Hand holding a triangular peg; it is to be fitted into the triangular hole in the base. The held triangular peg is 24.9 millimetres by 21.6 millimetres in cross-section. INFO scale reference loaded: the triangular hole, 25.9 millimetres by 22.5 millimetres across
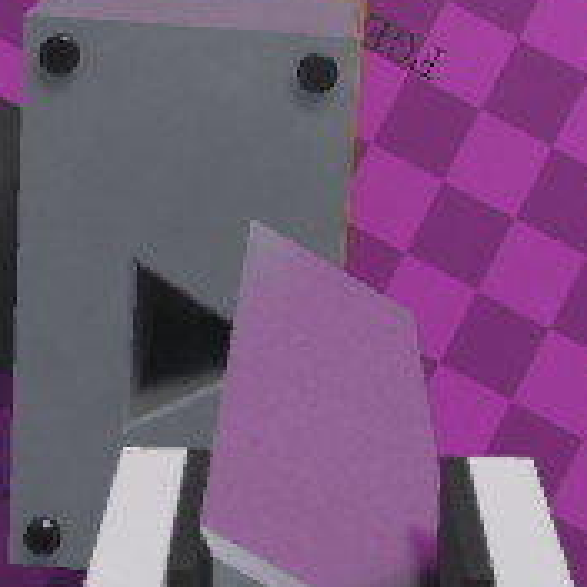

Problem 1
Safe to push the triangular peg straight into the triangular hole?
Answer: Not yet. Twist the triangular peg 3° clockwise, as seen from its rear end. Shift the triangular peg 16.8 mm left and 19.6 mm farther from the camera. Then guide it straight in.
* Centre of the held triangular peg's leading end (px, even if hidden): (304, 307)
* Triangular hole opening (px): (179, 349)
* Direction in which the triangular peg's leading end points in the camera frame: [0.04, -0.25, 0.97]
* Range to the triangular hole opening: 25.7 cm
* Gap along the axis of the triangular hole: 30.9 mm
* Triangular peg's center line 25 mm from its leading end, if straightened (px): (303, 371)
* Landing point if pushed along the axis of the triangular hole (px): (306, 244)
